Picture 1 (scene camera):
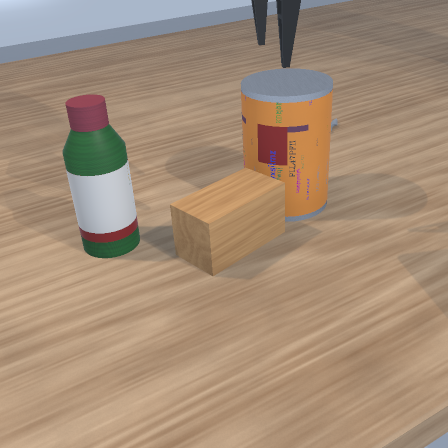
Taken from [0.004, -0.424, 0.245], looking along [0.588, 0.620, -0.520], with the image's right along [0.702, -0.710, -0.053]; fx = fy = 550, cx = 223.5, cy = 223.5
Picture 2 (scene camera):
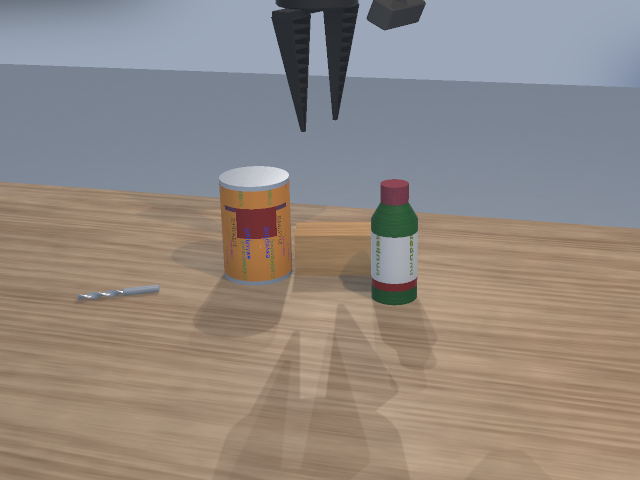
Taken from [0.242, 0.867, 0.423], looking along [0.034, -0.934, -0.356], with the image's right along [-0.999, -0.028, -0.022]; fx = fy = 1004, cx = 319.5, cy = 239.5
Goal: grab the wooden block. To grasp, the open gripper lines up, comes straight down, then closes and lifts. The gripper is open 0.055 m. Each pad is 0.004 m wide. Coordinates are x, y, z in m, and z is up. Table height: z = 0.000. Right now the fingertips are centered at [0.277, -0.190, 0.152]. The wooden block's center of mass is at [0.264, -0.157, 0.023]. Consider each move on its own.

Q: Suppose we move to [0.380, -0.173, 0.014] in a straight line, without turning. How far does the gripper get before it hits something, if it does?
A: About 0.054 m

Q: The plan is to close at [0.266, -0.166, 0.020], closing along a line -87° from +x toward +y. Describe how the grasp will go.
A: A finger hits the wooden block on the way in.

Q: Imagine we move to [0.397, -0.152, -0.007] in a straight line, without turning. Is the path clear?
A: No.

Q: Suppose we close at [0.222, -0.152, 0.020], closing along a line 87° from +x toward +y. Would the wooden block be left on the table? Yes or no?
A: No

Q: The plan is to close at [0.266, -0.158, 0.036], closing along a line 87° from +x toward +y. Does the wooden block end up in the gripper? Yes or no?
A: Yes

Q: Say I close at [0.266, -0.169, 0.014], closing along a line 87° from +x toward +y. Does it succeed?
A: No.

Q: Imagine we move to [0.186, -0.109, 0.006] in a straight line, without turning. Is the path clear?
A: No.
